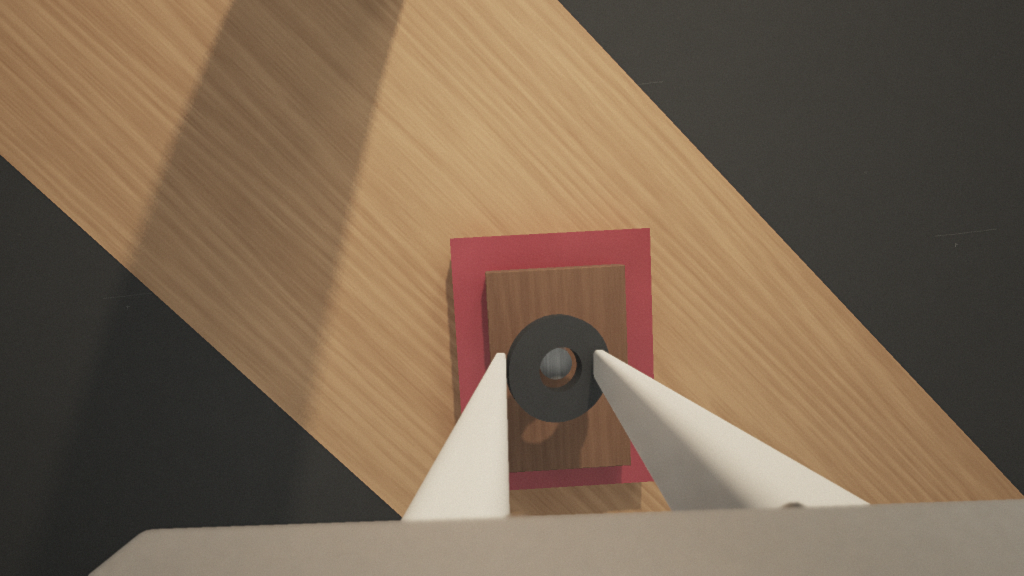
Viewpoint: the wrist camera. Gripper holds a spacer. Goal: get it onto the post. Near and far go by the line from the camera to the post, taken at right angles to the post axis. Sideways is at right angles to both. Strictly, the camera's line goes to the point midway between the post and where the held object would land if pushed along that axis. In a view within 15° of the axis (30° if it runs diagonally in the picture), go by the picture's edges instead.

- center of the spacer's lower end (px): [556, 366]
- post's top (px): [555, 363]
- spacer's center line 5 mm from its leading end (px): [560, 369]
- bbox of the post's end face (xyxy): [539, 347, 571, 379]
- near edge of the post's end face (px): [549, 348]
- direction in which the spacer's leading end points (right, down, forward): [-0.26, -0.08, 0.96]
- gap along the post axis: 0.79 cm
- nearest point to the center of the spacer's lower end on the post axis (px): [557, 368]
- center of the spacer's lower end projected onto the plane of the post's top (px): [553, 361]
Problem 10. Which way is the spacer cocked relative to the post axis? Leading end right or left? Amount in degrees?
13° left
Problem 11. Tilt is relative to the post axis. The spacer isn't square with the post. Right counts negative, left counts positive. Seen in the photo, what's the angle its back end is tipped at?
-13°
